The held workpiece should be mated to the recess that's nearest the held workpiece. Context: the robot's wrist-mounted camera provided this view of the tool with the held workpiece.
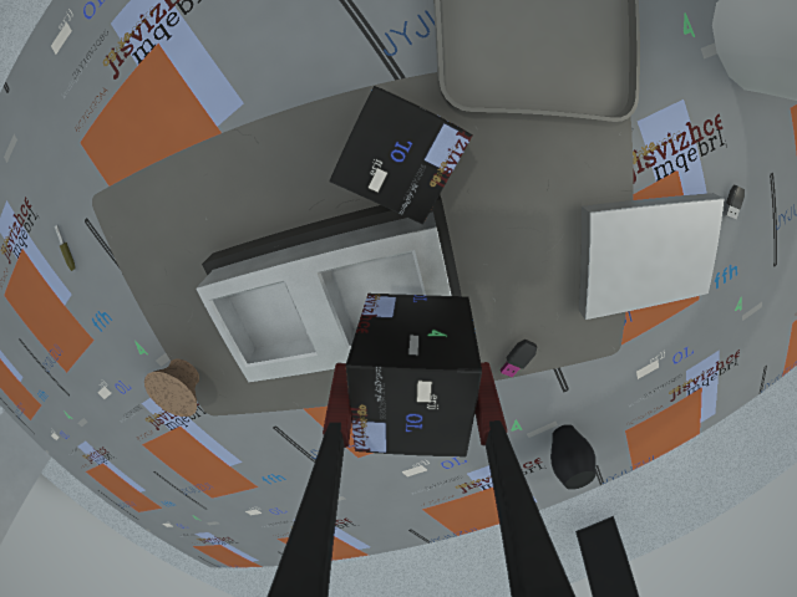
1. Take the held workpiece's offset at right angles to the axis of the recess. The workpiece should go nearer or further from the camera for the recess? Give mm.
Nearer, 2.1 mm.

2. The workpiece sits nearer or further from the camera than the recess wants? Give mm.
Further, 2.1 mm.

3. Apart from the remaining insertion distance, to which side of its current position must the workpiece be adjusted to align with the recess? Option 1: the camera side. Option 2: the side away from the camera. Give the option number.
1

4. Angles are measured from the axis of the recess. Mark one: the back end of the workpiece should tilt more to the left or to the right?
right

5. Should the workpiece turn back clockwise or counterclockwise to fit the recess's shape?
counterclockwise

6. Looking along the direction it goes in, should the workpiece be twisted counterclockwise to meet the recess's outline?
Yes.

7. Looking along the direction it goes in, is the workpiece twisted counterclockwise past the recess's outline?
No.

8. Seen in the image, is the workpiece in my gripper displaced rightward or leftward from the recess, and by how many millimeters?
Rightward, 21.5 mm

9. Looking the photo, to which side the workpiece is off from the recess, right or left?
Right

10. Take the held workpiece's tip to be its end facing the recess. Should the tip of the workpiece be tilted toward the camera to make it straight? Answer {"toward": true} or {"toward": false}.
{"toward": true}

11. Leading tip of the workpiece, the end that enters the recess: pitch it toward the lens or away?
Toward the lens

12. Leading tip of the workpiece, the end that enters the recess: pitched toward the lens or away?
Away
